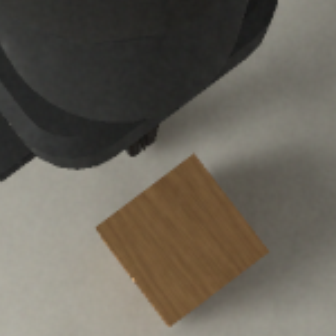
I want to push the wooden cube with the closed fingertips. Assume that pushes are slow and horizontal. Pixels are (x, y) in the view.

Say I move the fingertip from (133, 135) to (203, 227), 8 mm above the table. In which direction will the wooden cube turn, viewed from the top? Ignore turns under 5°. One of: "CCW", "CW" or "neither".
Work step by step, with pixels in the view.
In the view, it goes mostly down.
The center of mass is at (180, 245). Projected to the push's height, it's at (178, 249).
The push's line passes right of the center of mass.
Pushing down, right of the center of mass, turns it clockwise.
Answer: CW
